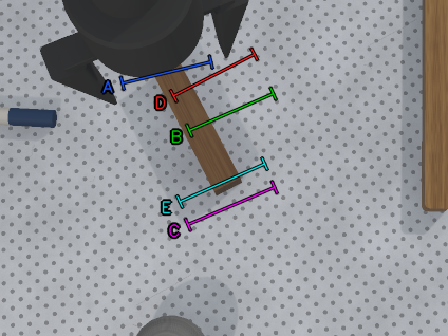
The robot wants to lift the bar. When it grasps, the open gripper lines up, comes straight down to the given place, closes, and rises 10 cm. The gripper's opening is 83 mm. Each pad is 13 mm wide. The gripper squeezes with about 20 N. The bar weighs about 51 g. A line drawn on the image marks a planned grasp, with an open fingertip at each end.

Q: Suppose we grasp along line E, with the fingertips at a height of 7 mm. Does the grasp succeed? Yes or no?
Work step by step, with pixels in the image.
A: Open fingertips: (179, 201) and (264, 163)
Way in: clear.
The fingers overlap it by 19 mm from their tips.
Width at the pads: 25 mm
Once gripped, the pads press on it head-on.
Weight: about 51 g
Center of mass: (196, 126), 57 mm horizontally from the middle of where it's gripped
The pads can hold that.
Answer: Yes
